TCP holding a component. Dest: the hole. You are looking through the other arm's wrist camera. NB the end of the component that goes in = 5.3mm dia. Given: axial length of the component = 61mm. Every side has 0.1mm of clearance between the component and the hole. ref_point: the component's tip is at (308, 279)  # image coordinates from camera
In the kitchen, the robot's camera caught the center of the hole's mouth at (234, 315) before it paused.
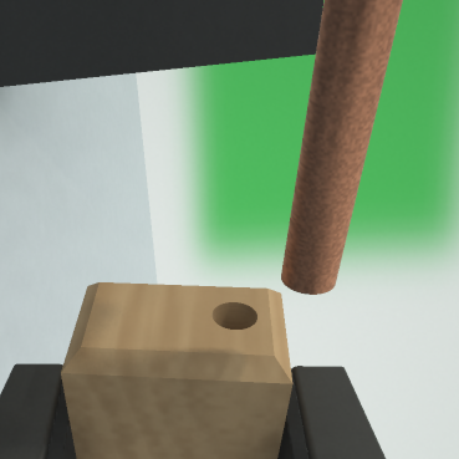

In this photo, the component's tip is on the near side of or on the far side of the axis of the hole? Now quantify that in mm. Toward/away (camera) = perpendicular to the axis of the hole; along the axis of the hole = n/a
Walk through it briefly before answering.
Tip at (308, 279), hole at (234, 315)
Gap along the axis ≈ 10.9 mm
Pushed straight in, it lands at (291, 362)
Its miss has a component of 38.8 px to the near side
Scale that way ≈ 5.4 px/mm
Offset = 38.8 / 5.4 = 7.2 mm
So: Near side, 7.2 mm
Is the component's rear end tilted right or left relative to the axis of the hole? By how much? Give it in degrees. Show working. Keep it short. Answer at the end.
Tip at (308, 279)
20 mm back along its center line: (353, 50)
If it were straight, that would be at (353, 50)
The difference has a component of 0.0 px right
At about 14.0 px/mm, that's 0.0 / 14.0 = 0.0 mm
Its rear end leans asin(0.0 / 20) = 0° that way
So: 0°
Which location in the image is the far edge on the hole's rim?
(237, 302)
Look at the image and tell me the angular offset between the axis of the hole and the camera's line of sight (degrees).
53°
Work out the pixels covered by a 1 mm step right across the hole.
8.2
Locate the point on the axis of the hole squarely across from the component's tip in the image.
(242, 235)
